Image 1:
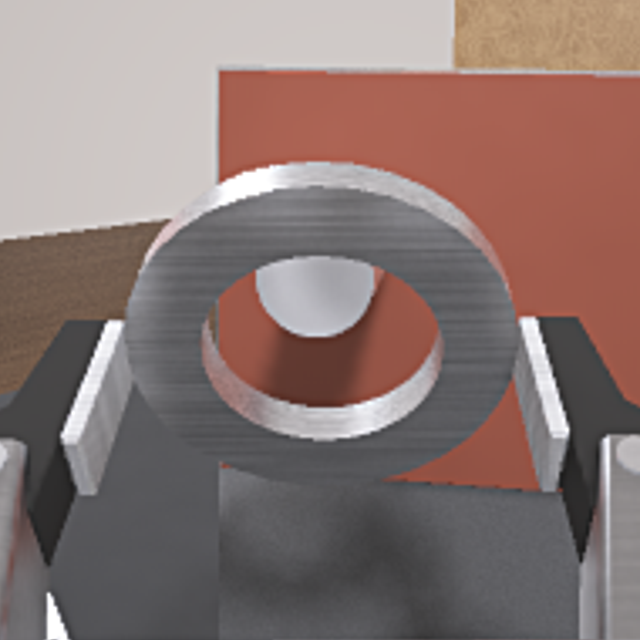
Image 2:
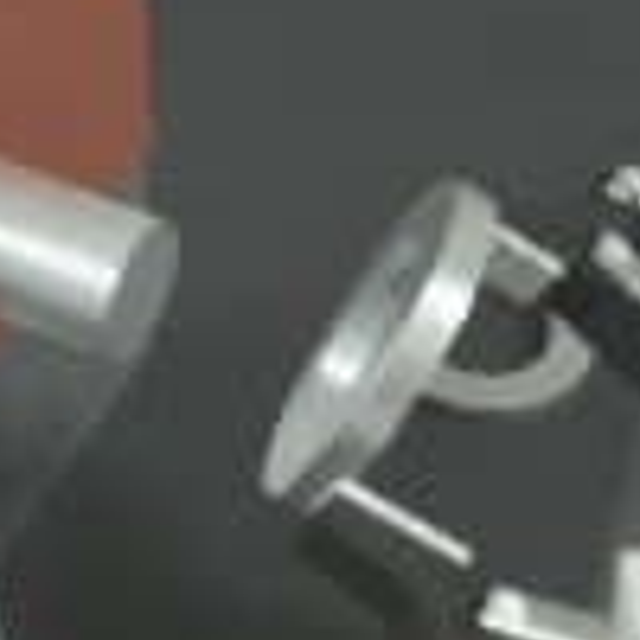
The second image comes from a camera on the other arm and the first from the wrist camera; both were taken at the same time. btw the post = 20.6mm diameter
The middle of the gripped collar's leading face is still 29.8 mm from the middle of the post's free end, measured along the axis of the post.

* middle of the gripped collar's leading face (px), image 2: [358, 332]
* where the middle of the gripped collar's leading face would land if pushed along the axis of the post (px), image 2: [165, 259]
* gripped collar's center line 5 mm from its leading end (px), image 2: [389, 351]
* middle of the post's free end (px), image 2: [142, 291]
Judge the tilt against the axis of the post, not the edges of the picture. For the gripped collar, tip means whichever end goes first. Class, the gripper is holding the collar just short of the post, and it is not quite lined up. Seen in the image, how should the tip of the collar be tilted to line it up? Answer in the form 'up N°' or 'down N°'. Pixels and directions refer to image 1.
down 25°
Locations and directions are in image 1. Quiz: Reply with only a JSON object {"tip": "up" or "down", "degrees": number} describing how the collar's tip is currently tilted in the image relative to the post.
{"tip": "up", "degrees": 25}
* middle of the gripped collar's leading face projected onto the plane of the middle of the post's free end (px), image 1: [352, 279]
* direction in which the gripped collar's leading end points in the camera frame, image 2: [-0.84, -0.50, -0.19]
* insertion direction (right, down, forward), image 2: [-0.91, -0.34, 0.22]
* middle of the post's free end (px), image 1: [314, 278]
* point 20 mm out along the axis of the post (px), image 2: [272, 341]
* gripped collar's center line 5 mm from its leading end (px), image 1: [322, 350]
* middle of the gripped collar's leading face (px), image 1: [323, 325]
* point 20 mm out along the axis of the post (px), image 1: [290, 306]
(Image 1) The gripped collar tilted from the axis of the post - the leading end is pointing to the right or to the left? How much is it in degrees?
left, 7°
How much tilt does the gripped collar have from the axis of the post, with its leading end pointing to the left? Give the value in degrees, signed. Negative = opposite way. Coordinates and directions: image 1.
7
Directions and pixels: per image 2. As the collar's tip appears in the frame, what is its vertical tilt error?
Tip tilted up
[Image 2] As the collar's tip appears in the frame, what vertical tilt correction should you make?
Tip tilted down
